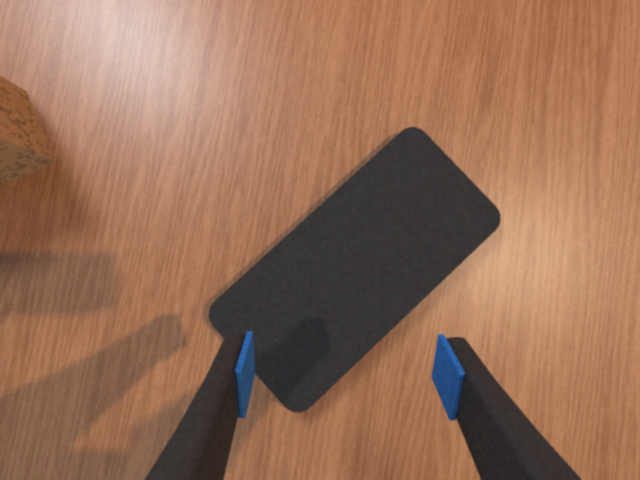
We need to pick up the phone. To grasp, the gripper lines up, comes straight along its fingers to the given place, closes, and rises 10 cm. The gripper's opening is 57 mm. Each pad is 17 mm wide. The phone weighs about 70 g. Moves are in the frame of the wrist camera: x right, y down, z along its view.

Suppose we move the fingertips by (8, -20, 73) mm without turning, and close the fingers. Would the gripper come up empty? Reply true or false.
true

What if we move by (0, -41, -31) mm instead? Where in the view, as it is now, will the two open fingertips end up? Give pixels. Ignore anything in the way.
(230, 217) and (475, 221)

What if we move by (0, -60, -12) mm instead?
(246, 153) and (447, 157)

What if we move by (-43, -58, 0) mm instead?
(117, 168) and (298, 172)

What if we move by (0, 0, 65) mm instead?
(278, 312) and (392, 313)
